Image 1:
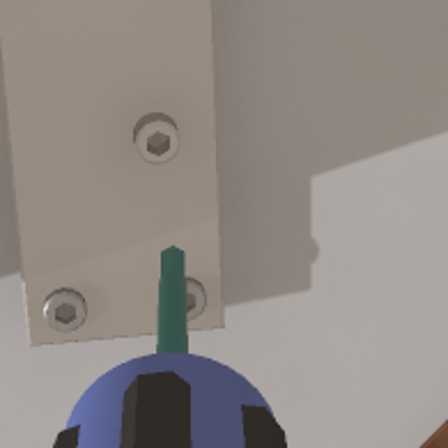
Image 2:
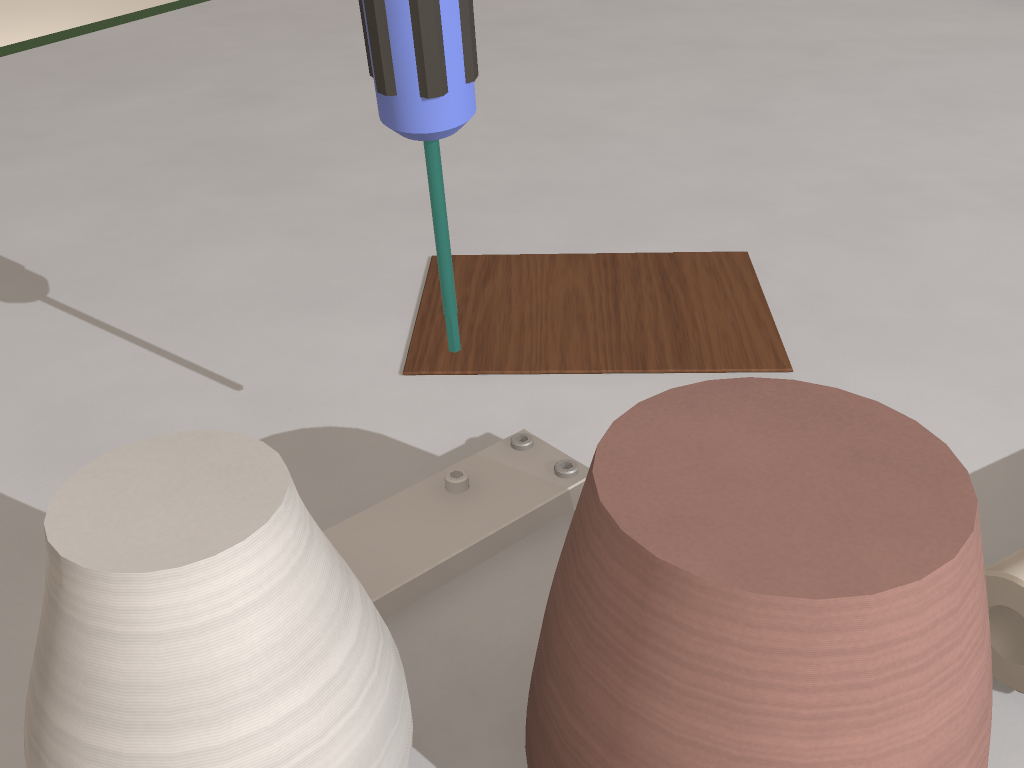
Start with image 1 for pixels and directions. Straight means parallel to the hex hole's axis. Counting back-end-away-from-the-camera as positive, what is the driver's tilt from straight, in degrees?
-8.2 degrees
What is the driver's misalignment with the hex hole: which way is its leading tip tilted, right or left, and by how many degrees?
Right, 4.4 degrees
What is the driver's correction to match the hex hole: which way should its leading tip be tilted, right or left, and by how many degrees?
Left, 4.4 degrees
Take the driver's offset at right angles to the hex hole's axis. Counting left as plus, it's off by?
2 mm
